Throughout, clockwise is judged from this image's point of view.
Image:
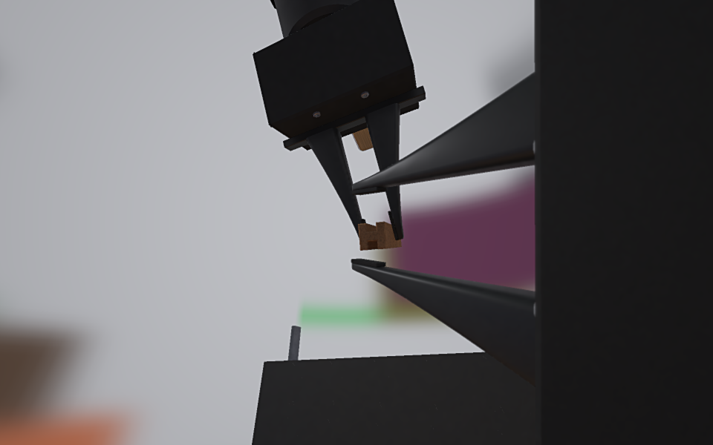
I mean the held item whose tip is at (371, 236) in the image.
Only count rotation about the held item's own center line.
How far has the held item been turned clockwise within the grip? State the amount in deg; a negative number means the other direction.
10
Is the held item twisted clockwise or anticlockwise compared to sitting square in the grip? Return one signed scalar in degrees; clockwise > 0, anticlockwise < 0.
10
